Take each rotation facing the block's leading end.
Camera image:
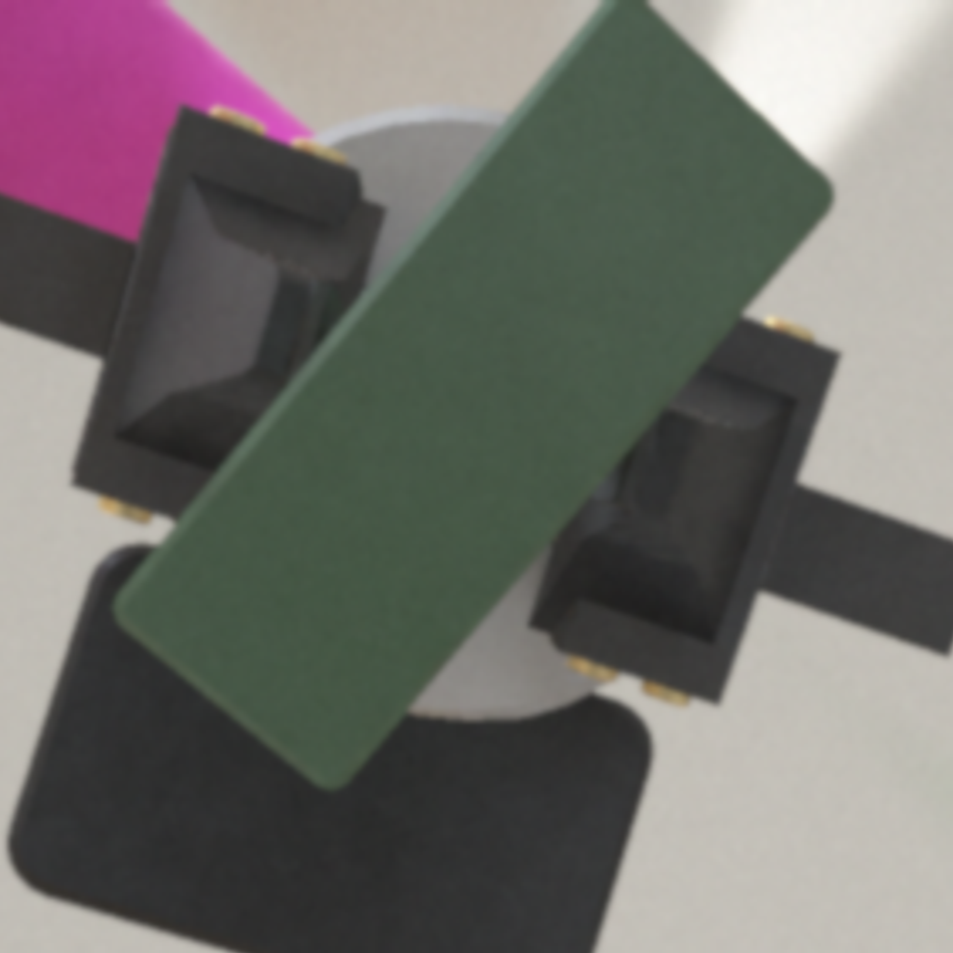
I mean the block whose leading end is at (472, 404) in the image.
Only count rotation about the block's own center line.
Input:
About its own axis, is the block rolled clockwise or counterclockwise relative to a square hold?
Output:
clockwise

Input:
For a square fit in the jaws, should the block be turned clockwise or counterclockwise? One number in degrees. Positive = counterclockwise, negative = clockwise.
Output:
22

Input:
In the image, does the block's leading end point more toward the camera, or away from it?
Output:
toward
